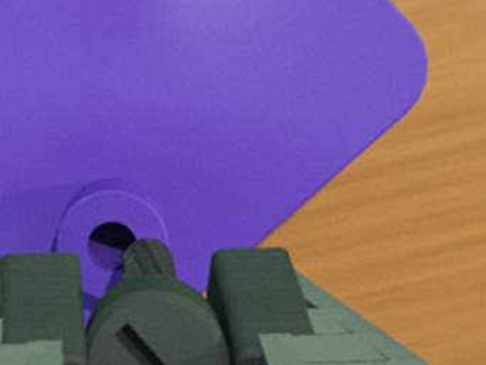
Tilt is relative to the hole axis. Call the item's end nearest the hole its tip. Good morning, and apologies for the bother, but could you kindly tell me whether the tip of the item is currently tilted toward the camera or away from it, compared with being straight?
Away

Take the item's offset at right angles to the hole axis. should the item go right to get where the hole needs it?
no

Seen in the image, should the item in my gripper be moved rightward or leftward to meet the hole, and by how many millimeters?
Leftward, 6 mm

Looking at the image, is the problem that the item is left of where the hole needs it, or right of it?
It's right of it.
